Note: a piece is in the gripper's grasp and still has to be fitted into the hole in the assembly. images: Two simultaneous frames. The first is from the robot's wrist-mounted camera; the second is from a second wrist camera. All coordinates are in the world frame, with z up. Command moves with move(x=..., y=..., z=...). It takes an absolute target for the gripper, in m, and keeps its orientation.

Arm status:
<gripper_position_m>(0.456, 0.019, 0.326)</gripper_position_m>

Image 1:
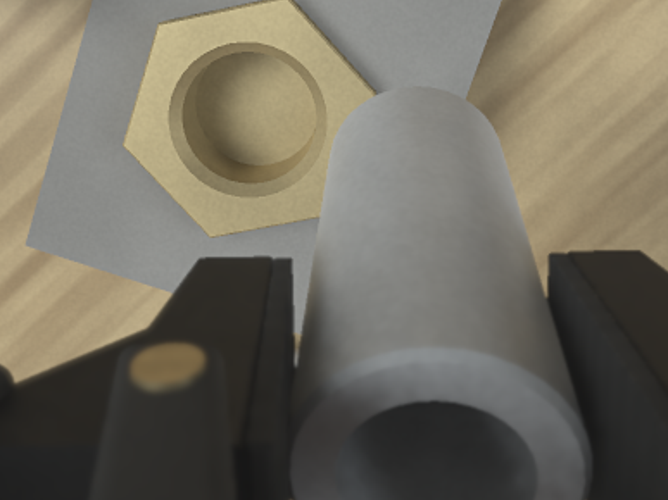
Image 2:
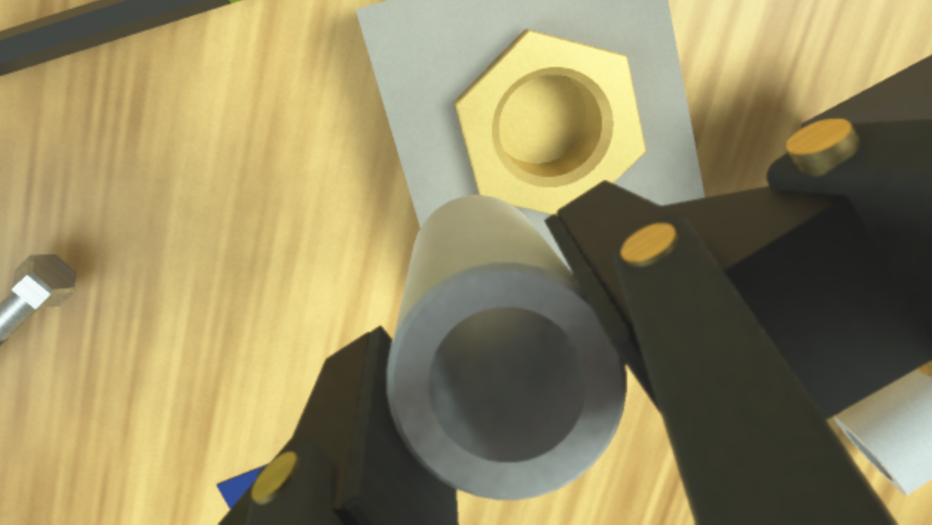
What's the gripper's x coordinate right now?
0.456

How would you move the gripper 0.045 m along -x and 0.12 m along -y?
move(x=0.411, y=-0.101, z=0.326)
